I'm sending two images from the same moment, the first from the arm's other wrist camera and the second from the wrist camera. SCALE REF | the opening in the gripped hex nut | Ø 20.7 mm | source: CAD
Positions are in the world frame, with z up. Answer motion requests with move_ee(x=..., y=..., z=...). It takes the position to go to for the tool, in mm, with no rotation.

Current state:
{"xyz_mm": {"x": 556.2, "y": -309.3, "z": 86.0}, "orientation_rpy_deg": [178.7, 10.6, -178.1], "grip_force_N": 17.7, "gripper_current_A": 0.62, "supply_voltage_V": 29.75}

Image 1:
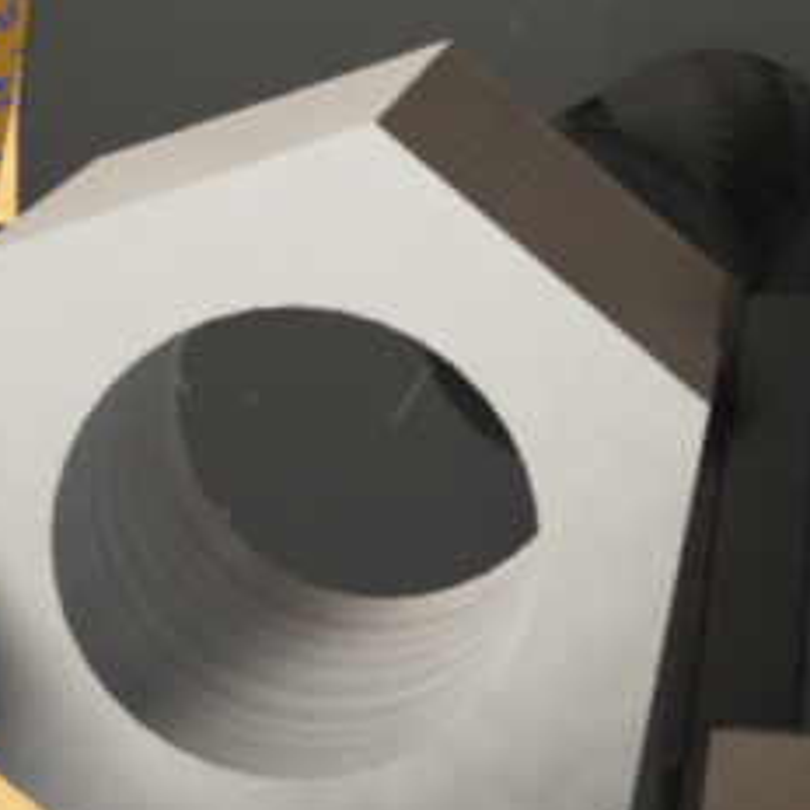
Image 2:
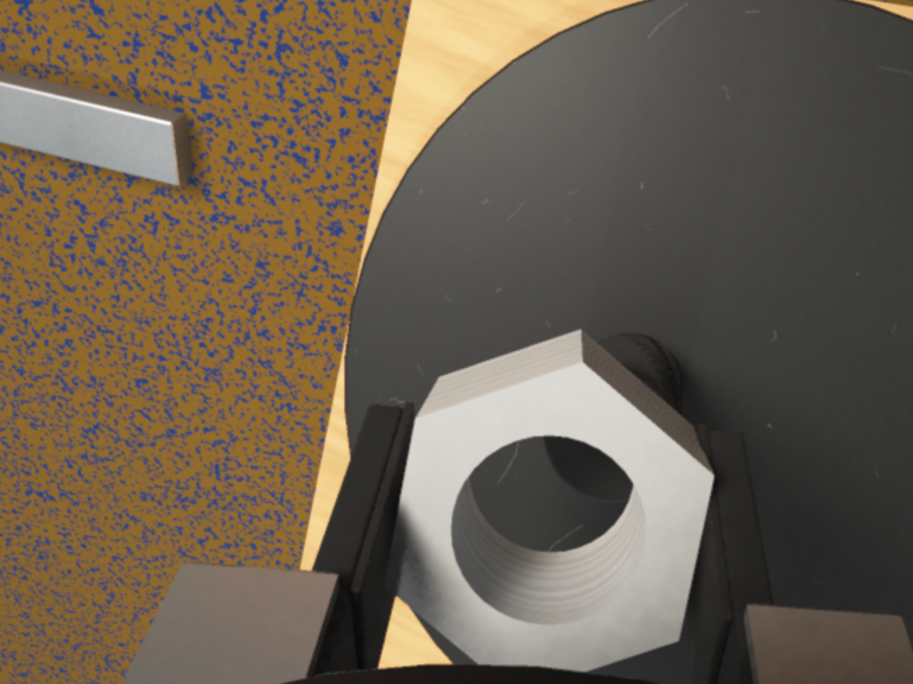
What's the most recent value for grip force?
17.7 N

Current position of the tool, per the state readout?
{"x": 556.2, "y": -309.3, "z": 86.0}

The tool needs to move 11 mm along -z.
move_ee(x=556.2, y=-309.3, z=75.0)
